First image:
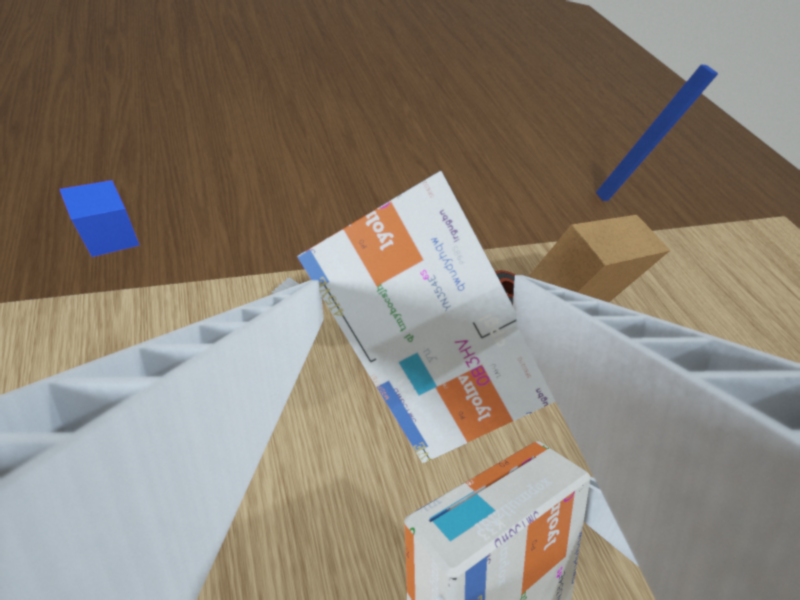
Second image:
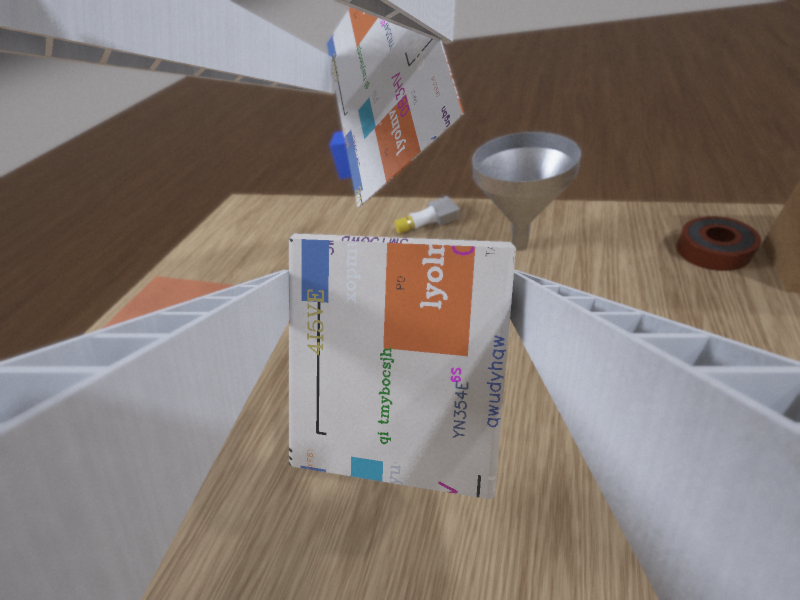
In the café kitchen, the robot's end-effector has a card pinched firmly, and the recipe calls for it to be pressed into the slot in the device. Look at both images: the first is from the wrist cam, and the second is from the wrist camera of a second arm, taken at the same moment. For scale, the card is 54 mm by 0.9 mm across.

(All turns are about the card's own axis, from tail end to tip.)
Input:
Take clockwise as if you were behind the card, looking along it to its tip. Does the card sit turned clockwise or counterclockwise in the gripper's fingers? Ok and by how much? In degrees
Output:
2° clockwise
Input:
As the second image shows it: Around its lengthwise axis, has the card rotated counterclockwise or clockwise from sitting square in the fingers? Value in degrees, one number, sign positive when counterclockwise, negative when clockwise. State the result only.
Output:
2
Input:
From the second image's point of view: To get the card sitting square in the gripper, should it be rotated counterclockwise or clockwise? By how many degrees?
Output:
2° clockwise
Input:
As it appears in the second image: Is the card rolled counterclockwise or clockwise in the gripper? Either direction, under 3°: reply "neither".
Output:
neither
